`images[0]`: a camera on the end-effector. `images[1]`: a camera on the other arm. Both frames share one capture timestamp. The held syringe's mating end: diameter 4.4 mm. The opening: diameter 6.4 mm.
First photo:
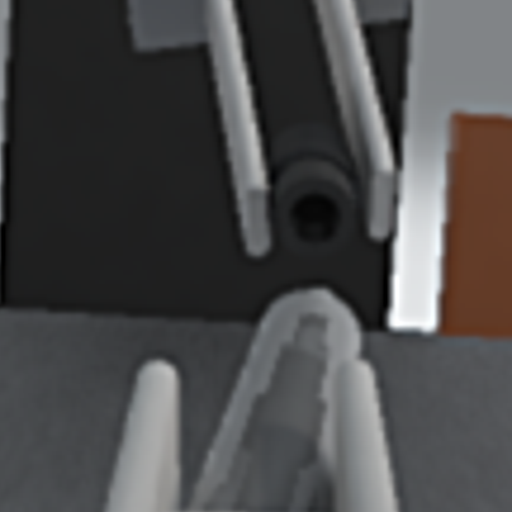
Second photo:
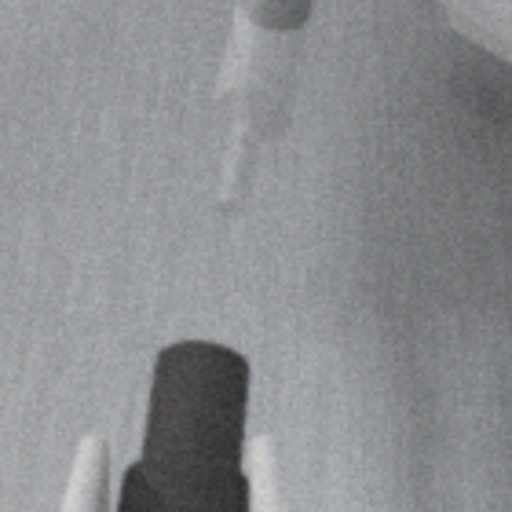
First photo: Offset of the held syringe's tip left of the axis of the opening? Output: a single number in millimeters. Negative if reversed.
0.0

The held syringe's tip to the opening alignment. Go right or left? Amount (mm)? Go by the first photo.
0.0 mm
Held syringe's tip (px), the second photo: (229, 209)
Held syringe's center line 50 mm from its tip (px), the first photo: (278, 451)
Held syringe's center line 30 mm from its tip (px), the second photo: (270, 34)
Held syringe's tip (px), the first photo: (319, 303)
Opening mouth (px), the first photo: (315, 218)
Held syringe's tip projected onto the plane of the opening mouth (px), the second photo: (207, 389)
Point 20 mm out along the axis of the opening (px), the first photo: (318, 254)
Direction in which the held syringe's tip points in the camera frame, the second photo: [-0.20, 0.78, -0.60]

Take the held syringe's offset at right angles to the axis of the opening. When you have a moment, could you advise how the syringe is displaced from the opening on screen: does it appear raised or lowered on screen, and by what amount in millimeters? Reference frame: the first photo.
Lowered, 4.4 mm

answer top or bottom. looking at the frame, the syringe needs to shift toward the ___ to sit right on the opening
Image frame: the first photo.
top
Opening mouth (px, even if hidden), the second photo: (202, 367)
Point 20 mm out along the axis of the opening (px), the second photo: (221, 220)
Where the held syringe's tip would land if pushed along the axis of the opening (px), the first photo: (314, 252)

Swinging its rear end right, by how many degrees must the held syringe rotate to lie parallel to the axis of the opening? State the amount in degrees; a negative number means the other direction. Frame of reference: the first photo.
5
